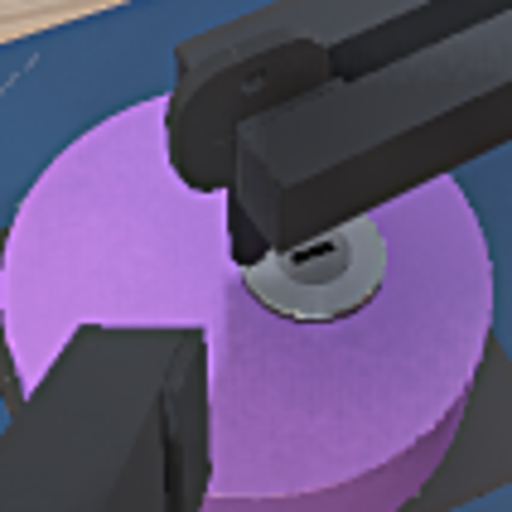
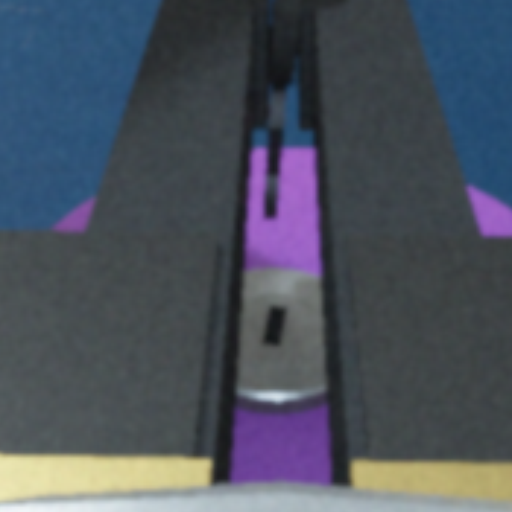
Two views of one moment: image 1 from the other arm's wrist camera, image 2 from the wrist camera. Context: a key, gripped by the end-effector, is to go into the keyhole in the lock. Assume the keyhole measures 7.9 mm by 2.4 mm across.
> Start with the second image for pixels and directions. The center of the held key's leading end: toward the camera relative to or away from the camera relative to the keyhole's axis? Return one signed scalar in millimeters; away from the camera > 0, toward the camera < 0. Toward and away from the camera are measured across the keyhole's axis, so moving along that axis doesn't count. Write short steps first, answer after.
The second image: leading end at (269, 215), keyhole at (275, 325)
The first image: leading end at (252, 260), keyhole at (312, 252)
Let g be the gap along the axis, d the offset away from the second image's camera, and s the offset to the right in the second image
s ≈ -1.0 mm
In the second image it looks 14.9 mm out along the axis: 0.78 g + 0.63 d = 14.9
In the first image it looks -2.2 mm out along the axis: 0.56 g - 0.5 d + 0.66 s = -2.2
Solving: g = 8.7 mm, d = 12.9 mm
Answer: 12.9

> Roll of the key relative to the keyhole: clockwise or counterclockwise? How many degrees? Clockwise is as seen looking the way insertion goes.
counterclockwise, 7 degrees

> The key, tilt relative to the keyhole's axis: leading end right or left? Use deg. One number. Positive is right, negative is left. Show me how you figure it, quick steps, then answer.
Leading end at (269, 215)
30 mm back along its center line: (283, 23)
If it were straight, that would be at (272, 22)
The difference has a component of 10.8 px right
At about 7.49 px/mm, that's 10.8 / 7.49 = 1.4 mm
Its tail end leans asin(1.4 / 30) = 3° that way, so its leading end points left
Answer: -3
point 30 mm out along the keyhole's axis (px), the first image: (322, 144)
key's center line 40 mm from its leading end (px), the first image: (249, 92)
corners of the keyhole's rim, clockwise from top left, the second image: (270, 305), (287, 307), (280, 346), (261, 344)
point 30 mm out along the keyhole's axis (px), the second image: (278, 126)
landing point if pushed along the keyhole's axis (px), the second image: (268, 266)
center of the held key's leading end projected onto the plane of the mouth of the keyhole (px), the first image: (251, 288)

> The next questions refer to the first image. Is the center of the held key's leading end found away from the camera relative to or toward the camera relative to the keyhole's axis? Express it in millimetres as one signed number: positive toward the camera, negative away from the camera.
8.1

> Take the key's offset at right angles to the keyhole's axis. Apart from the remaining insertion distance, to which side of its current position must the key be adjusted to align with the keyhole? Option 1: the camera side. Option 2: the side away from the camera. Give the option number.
2
